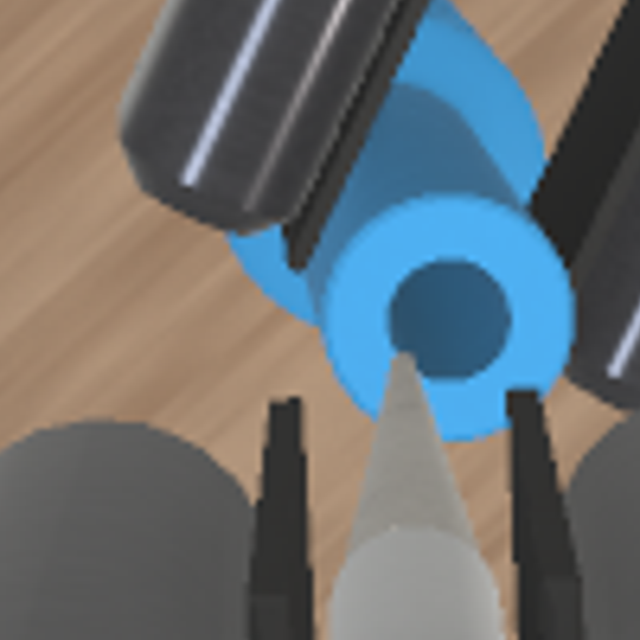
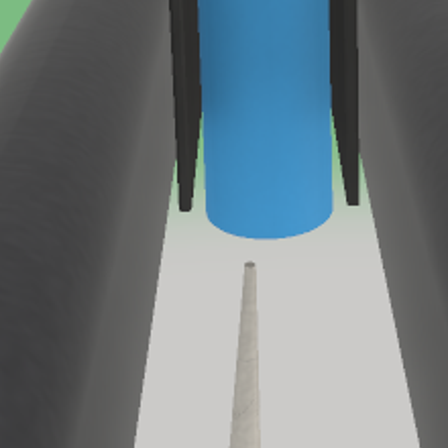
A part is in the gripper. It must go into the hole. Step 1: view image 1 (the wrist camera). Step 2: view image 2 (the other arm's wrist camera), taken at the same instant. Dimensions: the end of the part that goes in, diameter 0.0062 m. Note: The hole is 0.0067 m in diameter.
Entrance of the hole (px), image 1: x=449, y=320
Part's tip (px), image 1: x=402, y=364
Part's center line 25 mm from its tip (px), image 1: x=408, y=470
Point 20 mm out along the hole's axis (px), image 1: x=483, y=394
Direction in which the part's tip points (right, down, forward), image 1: [-0.05, -0.21, 0.98]
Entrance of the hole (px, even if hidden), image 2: x=269, y=212
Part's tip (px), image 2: x=250, y=264
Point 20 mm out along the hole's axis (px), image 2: x=274, y=382
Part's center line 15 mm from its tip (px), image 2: x=246, y=386
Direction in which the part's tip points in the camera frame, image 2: [0.03, -0.98, -0.22]
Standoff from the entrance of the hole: 7 mm
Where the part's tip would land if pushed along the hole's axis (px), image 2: x=248, y=205
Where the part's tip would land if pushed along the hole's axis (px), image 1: x=393, y=340

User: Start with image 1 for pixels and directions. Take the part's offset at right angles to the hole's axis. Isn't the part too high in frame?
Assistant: No

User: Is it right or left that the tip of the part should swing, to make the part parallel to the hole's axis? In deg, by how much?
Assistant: 4 degrees left

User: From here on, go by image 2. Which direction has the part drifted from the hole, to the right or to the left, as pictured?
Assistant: It has drifted to the left.

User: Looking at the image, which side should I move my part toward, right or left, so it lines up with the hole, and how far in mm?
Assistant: Right, 2 mm
